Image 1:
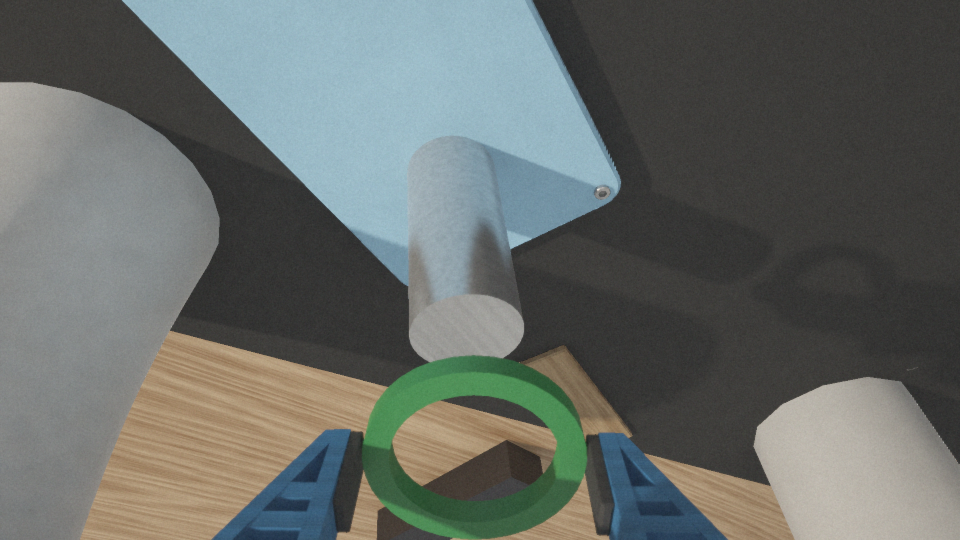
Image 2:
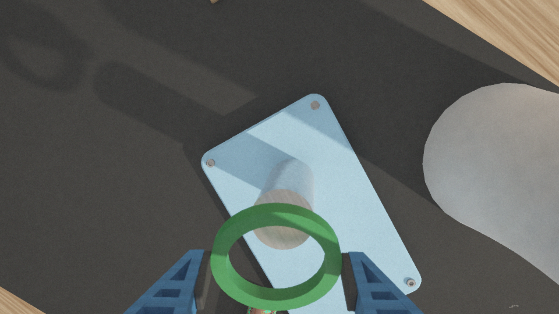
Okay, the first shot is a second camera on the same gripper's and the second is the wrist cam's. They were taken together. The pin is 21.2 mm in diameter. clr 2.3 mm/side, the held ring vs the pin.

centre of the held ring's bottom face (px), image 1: [474, 442]
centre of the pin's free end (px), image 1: [467, 333]
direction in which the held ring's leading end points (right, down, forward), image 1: [0.00, -0.47, 0.88]
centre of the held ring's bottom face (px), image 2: [276, 254]
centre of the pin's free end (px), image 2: [282, 219]
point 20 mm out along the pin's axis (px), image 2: [275, 245]
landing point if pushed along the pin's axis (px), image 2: [283, 222]
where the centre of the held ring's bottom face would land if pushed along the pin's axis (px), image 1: [464, 330]
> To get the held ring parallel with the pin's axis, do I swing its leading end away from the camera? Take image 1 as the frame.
no
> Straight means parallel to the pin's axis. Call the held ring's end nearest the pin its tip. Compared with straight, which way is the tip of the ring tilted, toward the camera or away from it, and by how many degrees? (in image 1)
Away from the camera, 17.1°
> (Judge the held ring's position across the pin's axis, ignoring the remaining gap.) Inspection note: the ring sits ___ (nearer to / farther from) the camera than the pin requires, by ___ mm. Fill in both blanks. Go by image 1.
Nearer to, 1 mm
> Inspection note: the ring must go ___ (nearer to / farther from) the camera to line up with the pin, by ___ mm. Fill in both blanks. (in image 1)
Farther from, 1 mm
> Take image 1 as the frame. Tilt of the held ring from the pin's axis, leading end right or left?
right
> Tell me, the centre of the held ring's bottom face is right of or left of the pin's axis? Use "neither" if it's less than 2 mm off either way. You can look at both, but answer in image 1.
neither
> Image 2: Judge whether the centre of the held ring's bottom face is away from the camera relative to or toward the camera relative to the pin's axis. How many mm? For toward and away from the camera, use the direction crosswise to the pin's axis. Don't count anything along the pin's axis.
1 mm away
